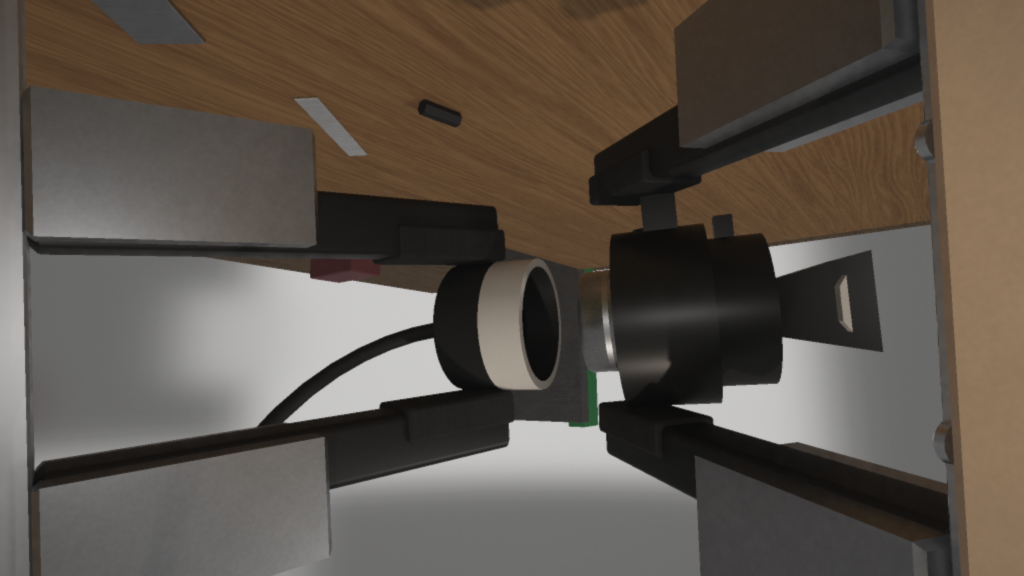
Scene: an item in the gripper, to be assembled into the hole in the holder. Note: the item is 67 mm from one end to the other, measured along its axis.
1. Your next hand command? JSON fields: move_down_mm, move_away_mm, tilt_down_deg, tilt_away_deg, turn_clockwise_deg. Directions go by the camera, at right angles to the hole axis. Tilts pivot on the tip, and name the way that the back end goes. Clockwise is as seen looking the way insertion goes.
{"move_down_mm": -0.3, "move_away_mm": -13.5, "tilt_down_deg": 2, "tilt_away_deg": -5, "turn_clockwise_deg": 0}
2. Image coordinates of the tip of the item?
(586, 322)
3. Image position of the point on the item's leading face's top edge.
(582, 275)
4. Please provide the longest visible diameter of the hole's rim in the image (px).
115 px
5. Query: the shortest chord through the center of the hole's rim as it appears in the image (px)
36 px
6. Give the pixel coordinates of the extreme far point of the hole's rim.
(558, 322)
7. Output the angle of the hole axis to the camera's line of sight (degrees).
72°
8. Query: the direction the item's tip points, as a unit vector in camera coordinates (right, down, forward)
[-0.96, 0.10, 0.27]
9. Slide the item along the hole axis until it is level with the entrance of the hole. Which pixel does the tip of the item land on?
(557, 323)
